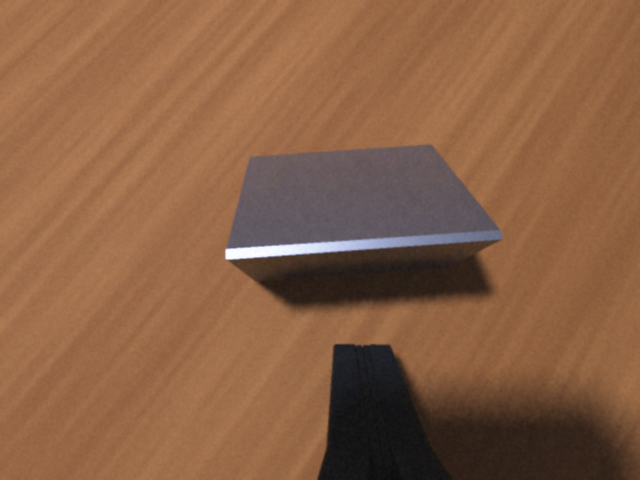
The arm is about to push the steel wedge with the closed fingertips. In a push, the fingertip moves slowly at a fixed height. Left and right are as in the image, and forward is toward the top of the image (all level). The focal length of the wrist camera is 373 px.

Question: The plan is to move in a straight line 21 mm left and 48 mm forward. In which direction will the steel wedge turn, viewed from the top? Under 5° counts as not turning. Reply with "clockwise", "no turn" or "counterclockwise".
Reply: clockwise

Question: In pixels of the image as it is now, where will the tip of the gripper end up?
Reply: (282, 198)

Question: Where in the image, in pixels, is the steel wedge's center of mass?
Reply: (350, 217)

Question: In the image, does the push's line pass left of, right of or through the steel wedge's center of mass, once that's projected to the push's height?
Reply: Left of it
